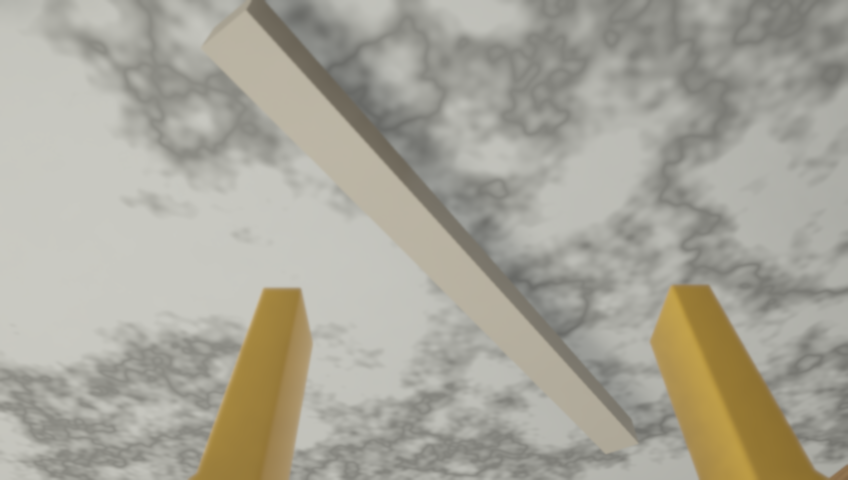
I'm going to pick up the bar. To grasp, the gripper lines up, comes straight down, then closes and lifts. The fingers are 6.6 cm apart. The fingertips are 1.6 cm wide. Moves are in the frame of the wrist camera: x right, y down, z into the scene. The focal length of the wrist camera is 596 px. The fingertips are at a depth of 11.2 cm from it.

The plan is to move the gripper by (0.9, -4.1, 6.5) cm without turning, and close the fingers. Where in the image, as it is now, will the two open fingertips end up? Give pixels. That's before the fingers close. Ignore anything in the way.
(381, 152) and (604, 150)

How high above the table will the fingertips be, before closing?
0.6 cm

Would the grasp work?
No

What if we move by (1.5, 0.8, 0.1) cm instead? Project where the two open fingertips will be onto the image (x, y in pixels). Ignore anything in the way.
(390, 361) and (740, 359)

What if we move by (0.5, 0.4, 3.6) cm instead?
(357, 315) and (623, 313)

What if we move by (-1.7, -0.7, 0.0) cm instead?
(216, 283) and (567, 280)

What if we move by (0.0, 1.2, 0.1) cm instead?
(306, 379) and (654, 377)
